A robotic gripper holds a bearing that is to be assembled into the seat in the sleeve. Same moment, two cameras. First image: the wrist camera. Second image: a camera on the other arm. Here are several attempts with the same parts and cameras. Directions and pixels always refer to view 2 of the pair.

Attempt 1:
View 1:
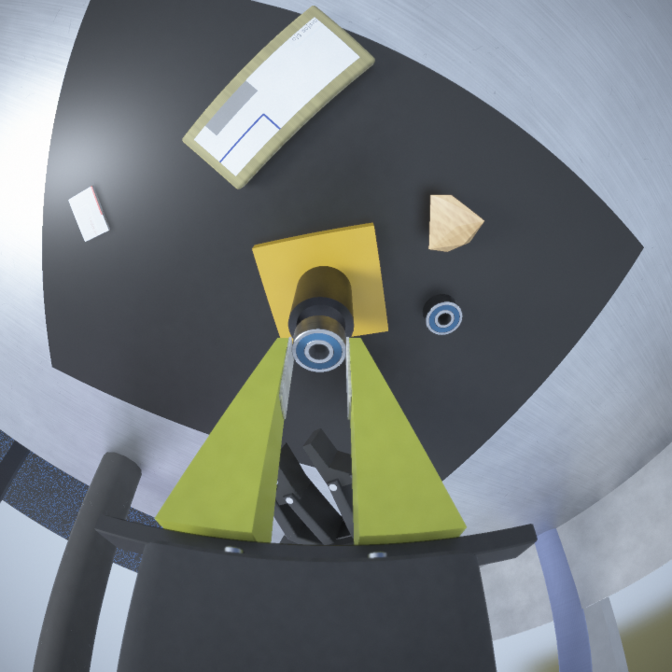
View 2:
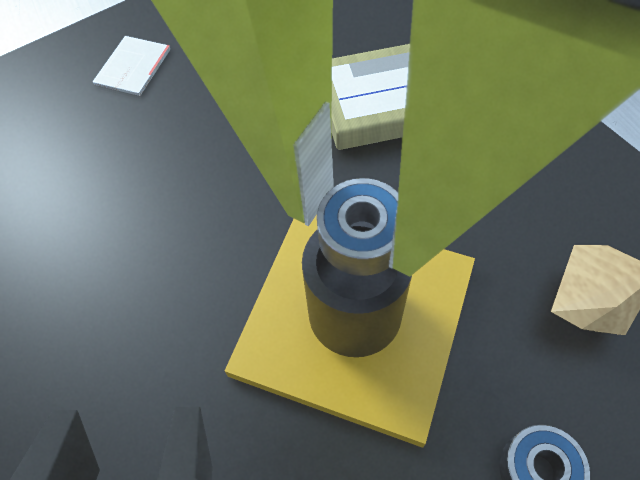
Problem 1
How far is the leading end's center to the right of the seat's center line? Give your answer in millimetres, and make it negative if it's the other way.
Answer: 0.9

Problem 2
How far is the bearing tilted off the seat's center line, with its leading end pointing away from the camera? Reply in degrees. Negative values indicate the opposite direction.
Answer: 2.3

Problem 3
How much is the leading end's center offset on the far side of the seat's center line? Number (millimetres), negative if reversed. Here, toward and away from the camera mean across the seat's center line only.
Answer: 1.6

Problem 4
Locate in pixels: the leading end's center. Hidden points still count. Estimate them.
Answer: (361, 235)

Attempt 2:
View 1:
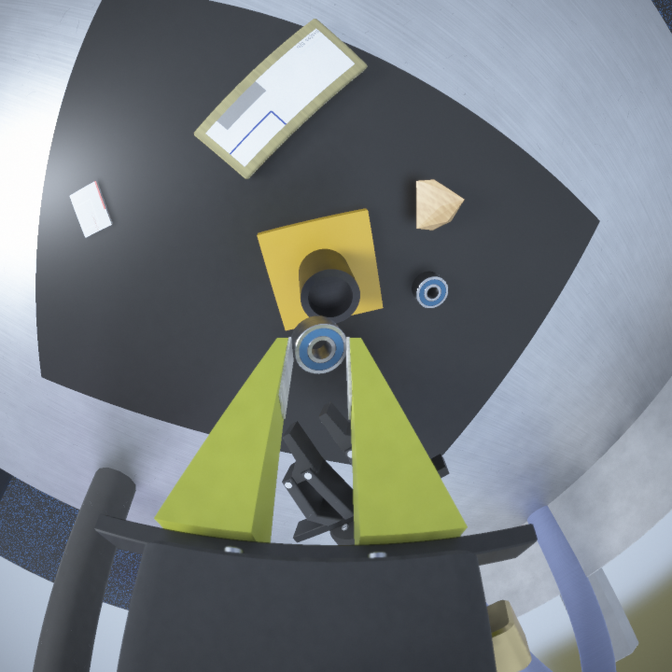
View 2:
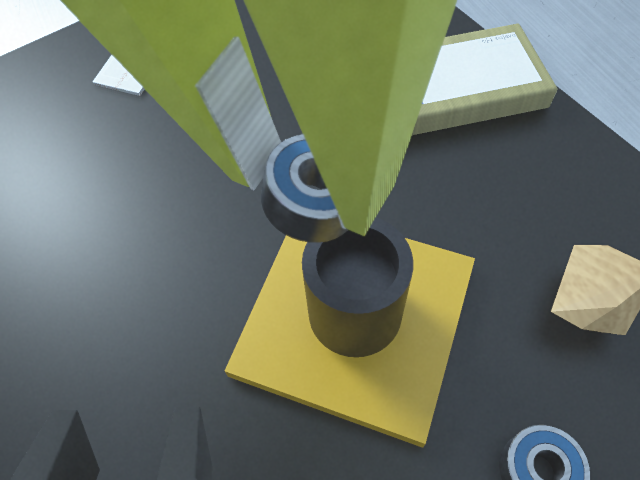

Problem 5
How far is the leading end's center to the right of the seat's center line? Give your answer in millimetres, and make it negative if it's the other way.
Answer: -12.1

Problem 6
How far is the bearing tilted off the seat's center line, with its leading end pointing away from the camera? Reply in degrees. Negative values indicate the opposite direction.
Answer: -1.2

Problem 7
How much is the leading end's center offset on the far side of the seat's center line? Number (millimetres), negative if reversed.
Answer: 0.1

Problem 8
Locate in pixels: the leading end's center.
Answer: (310, 200)

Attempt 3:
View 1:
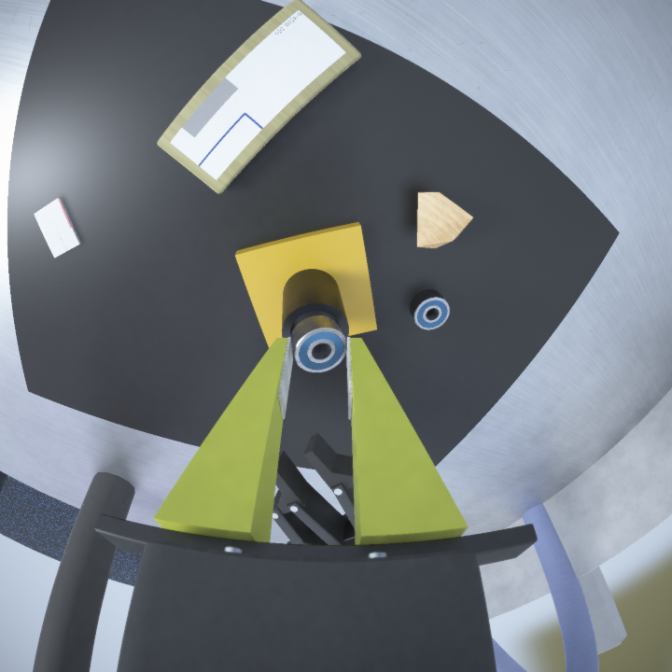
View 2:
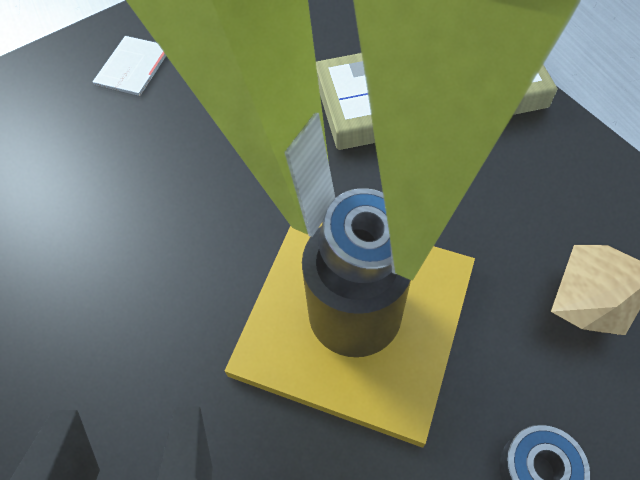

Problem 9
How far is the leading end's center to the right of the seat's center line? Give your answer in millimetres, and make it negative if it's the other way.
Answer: 0.6

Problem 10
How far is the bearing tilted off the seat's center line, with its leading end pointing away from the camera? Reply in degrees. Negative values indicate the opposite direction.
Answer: 3.7

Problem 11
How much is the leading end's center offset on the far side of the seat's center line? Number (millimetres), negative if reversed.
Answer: 2.0

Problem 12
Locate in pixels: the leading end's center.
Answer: (360, 243)
